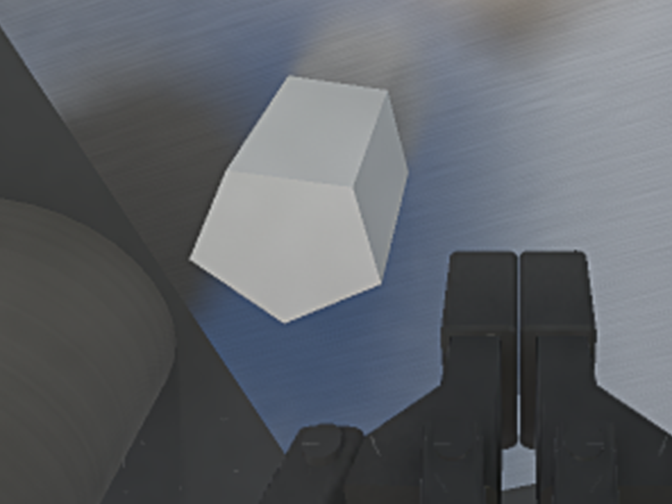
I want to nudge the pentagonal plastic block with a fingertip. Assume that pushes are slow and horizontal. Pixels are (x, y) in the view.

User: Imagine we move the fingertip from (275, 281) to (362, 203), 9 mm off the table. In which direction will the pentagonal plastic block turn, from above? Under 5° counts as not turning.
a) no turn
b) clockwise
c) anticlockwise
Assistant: c
